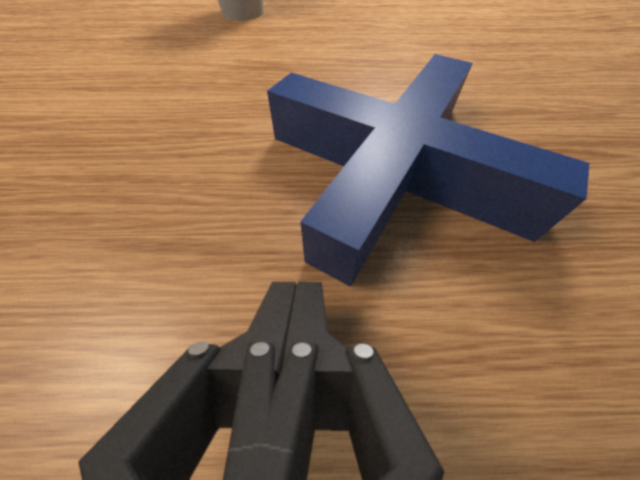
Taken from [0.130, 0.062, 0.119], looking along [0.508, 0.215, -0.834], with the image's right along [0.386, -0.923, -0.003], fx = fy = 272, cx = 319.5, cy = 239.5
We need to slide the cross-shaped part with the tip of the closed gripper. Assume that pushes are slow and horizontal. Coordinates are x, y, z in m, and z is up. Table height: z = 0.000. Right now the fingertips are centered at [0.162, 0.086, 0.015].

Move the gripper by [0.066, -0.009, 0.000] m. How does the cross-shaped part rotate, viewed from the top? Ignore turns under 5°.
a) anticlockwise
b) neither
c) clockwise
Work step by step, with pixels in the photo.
The push goes from [297, 304] to [368, 196].
In the photo, it goes mostly up.
The center of mass is at [400, 148].
The push's line passes through the center of mass.
Pushing up, through the center of mass, slides it with almost no turn.
Answer: b

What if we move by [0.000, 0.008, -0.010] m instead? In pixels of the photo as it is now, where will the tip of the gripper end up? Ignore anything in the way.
[281, 305]

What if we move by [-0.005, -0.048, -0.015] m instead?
[404, 373]

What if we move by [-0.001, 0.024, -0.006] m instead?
[246, 290]

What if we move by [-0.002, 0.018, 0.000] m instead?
[254, 291]

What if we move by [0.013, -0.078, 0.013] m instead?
[531, 345]
